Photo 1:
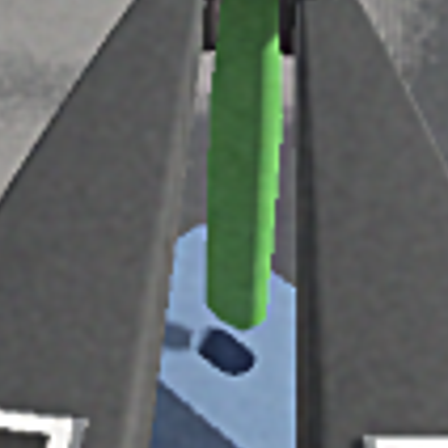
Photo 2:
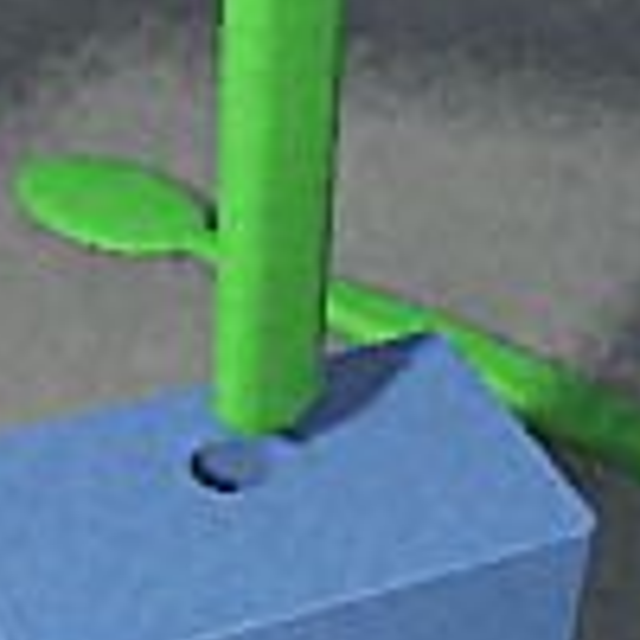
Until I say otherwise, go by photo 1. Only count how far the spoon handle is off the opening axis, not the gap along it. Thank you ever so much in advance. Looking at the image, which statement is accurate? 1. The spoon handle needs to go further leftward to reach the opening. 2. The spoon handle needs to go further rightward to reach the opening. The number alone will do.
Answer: 1
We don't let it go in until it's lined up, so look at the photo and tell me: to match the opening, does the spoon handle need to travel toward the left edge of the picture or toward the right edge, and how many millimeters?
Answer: Toward the left edge, 2.2 mm
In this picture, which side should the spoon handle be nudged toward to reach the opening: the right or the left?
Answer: It should be nudged toward the left.
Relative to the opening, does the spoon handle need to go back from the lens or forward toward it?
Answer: Forward toward the lens, 2.1 mm.
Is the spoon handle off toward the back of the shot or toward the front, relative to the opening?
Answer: Toward the back
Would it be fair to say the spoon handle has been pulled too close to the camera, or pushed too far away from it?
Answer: pushed
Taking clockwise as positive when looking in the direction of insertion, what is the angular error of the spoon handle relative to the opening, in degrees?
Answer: -13°
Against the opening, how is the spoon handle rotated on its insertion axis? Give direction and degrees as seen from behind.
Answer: Anticlockwise 13°
